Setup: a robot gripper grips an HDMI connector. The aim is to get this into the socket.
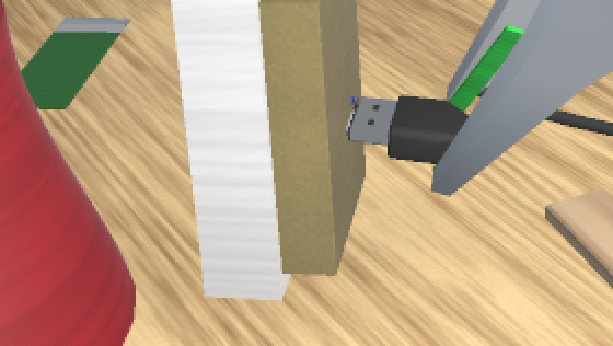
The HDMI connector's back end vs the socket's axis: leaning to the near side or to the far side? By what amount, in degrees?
2° to the far side

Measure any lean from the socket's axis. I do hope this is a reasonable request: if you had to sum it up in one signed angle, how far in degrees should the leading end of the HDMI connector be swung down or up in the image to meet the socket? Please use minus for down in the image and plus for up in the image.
-5°

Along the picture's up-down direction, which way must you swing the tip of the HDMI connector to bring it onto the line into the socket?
Downward

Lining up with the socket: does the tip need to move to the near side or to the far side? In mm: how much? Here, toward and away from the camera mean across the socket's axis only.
Can't tell exactly from this view: somewhere between 3.0 mm to the near side and 10.0 mm to the far side. I'd look again from closer, or from another side.
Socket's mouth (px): (353, 120)
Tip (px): (355, 120)
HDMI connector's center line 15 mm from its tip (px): (419, 129)
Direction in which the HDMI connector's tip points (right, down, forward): [-0.99, -0.11, 0.11]
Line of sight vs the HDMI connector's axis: 82°

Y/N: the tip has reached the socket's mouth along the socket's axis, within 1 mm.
Yes
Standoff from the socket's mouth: 0.5 mm
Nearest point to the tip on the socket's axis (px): (355, 120)
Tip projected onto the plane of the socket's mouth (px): (353, 120)
